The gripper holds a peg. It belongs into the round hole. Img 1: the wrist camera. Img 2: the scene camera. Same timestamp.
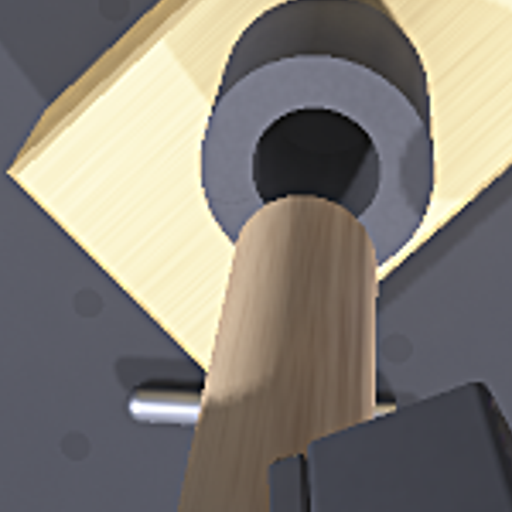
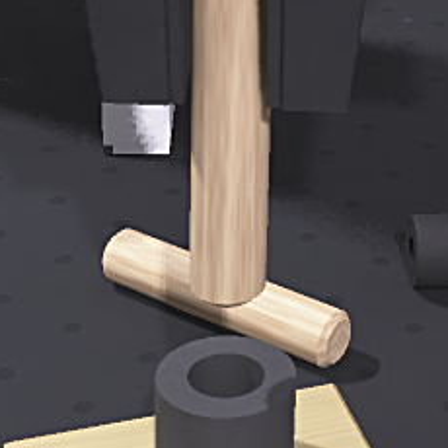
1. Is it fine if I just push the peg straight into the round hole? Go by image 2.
Yes. It's lined up and straight, so slide it straight in.
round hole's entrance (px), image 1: (316, 169)
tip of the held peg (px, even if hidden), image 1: (306, 255)
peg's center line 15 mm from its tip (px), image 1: (292, 371)
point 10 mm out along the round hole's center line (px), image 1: (309, 225)
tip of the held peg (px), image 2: (227, 291)
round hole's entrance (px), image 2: (226, 375)
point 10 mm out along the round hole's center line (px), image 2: (227, 318)
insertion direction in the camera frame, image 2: [-0.06, 0.95, 0.32]
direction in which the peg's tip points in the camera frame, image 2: [-0.06, 0.95, 0.32]
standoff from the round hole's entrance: 14.7 mm
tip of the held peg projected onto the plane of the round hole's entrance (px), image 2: (226, 375)
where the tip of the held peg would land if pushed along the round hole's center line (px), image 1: (316, 169)
